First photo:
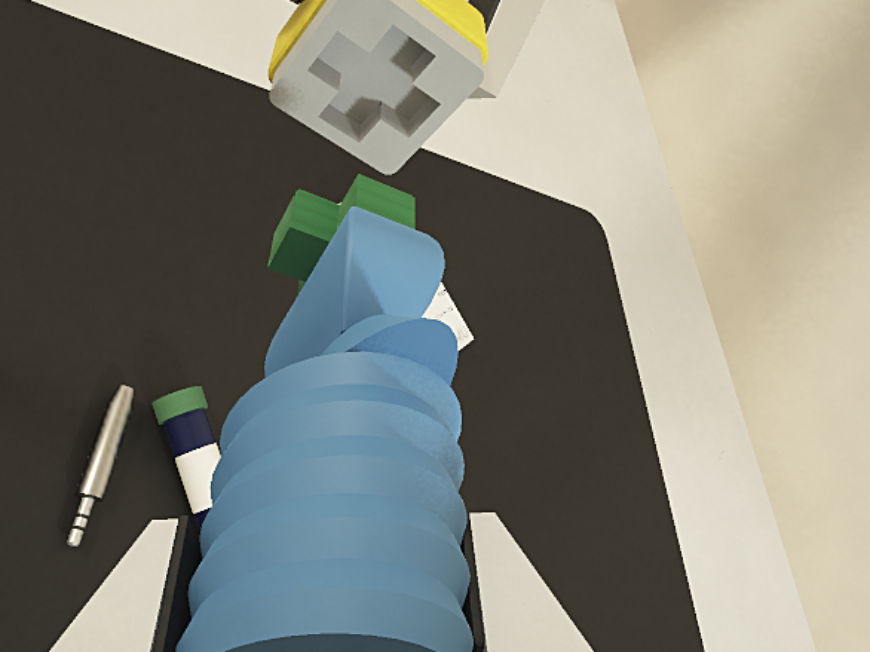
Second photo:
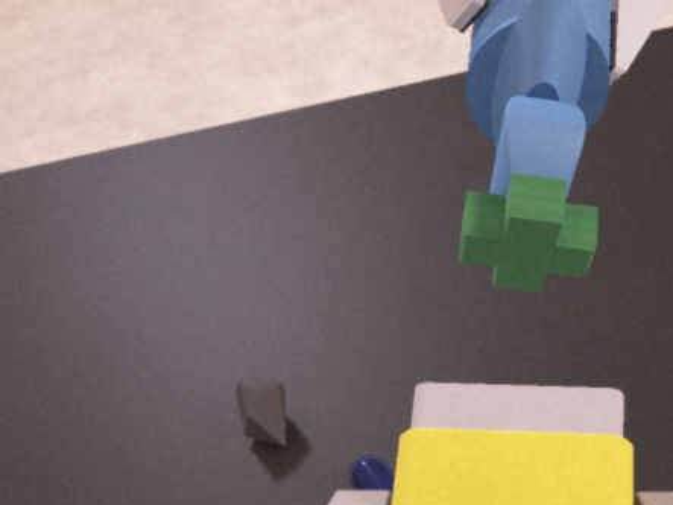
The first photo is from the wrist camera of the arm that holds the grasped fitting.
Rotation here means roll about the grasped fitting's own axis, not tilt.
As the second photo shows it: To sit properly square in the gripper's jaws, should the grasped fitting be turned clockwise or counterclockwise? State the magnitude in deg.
clockwise, 26 deg
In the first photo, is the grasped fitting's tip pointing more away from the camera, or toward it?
away
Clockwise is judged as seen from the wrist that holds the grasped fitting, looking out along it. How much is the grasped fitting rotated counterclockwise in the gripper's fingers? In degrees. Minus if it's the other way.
-26
